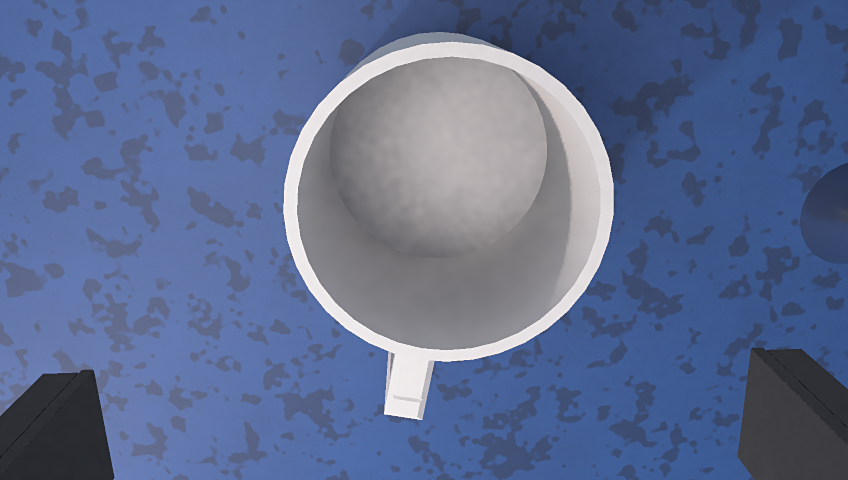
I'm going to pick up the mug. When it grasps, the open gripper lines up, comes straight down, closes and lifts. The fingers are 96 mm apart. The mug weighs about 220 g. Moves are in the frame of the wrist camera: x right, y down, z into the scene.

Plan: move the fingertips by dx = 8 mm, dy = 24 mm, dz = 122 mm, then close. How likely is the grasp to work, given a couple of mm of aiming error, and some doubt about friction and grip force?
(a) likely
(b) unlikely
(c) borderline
a

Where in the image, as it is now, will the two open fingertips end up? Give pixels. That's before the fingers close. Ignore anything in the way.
(300, 400) and (597, 390)

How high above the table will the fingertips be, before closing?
57 mm

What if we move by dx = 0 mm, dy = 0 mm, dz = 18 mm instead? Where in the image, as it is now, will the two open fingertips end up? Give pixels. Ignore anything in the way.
(152, 397) and (696, 379)

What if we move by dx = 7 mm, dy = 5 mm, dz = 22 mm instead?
(197, 420) and (725, 402)

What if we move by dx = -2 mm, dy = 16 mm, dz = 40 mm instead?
(184, 450) and (648, 434)
